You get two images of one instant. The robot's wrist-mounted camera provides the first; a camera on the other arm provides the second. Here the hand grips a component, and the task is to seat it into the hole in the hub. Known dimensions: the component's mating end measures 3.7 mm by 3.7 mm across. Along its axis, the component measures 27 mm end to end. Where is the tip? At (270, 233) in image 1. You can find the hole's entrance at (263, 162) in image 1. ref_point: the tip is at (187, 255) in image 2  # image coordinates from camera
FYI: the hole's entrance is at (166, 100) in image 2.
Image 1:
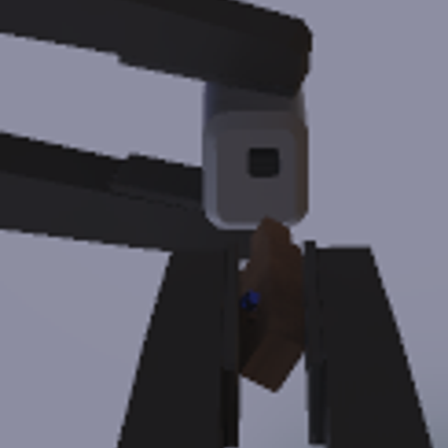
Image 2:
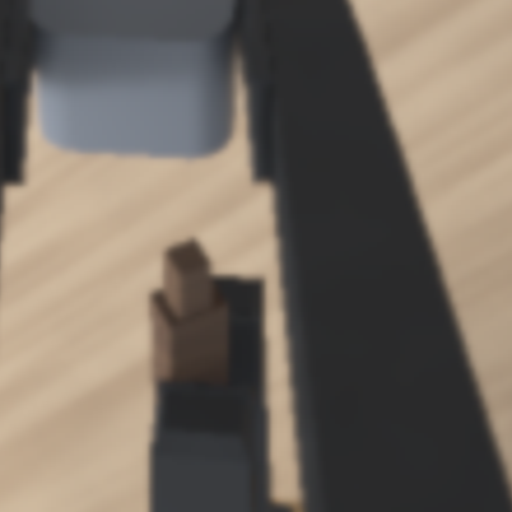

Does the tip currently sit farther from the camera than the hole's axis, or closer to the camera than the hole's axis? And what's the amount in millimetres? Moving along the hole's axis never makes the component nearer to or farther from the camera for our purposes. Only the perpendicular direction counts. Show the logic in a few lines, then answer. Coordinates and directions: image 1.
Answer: Image 1: tip at (270, 233), hole at (263, 162)
Image 2: tip at (187, 255), hole at (166, 100)
Let g be the gap along the axis, d the offset away from image 1's camera, and s the offset to the right in image 1
s ≈ 0.4 mm
In image 1 it looks 8.3 mm out along the axis: 0.44 g + 0.9 d = 8.3
In image 2 it looks 14.3 mm out along the axis: 0.67 g - 0.13 d - 0.73 s = 14.3
Solving: g = 21.5 mm, d = -1.3 mm
Answer: 1.3 mm closer
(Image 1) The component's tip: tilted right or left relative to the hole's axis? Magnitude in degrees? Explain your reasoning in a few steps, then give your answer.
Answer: Tip at (270, 233)
20 mm back along its center line: (272, 324)
If it were straight, that would be at (276, 322)
The difference has a component of 3.7 px left
At about 9.34 px/mm, that's 3.7 / 9.34 = 0.4 mm
Its tail end leans asin(0.4 / 20) = 1° that way, so its tip points right
Answer: 1° right
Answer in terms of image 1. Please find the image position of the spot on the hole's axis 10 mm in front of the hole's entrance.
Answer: (265, 198)
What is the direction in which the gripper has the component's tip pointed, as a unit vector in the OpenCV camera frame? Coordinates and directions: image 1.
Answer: [-0.01, -0.36, 0.93]
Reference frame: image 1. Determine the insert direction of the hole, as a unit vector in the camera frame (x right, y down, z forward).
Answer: [-0.03, -0.35, 0.93]
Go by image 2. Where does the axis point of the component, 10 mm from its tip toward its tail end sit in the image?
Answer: (188, 323)
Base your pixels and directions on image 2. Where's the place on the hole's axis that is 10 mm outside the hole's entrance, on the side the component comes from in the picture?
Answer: (169, 175)
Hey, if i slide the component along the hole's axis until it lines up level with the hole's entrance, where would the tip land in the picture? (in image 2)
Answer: (181, 98)
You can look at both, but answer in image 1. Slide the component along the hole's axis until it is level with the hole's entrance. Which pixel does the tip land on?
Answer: (266, 152)
